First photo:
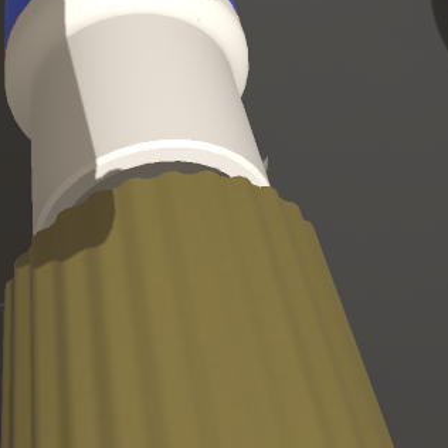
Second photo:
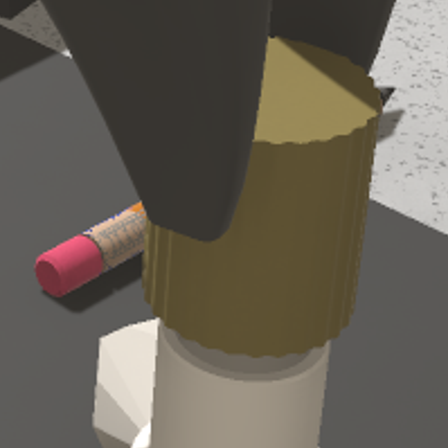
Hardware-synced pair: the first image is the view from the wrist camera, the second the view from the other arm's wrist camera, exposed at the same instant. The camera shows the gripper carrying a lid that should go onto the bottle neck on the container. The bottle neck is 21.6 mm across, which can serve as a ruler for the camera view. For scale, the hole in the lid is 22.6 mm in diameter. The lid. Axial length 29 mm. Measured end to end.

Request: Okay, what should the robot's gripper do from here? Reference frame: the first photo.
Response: It's lined up and straight, so slide it straight on.
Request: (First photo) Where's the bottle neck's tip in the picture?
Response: (158, 237)
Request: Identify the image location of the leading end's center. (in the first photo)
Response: (167, 291)
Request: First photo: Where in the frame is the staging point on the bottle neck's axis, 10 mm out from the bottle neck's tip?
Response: (175, 335)
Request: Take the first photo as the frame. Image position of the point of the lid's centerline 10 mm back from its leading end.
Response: (186, 403)
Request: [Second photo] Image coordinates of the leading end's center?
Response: (247, 291)
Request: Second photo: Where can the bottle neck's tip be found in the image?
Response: (243, 329)
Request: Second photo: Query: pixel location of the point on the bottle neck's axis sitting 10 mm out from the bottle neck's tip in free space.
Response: (250, 264)
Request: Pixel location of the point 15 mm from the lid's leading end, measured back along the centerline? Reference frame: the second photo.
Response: (256, 190)
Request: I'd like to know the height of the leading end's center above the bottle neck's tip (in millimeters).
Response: 5.8
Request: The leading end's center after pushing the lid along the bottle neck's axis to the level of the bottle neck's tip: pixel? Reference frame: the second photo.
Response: (243, 329)
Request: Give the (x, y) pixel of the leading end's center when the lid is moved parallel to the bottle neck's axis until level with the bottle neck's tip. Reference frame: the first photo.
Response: (158, 237)
